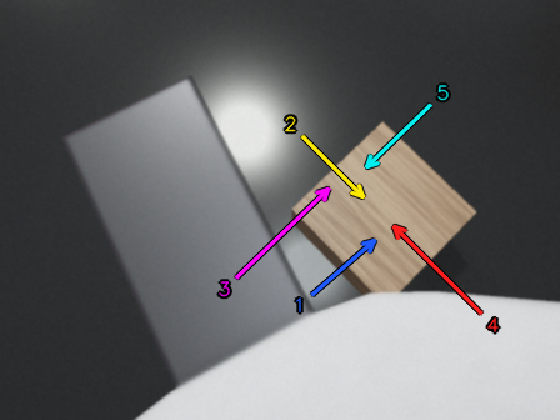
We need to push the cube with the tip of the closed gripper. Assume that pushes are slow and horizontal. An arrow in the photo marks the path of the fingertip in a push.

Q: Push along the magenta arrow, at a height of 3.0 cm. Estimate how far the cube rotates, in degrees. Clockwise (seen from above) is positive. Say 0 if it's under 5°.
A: 35
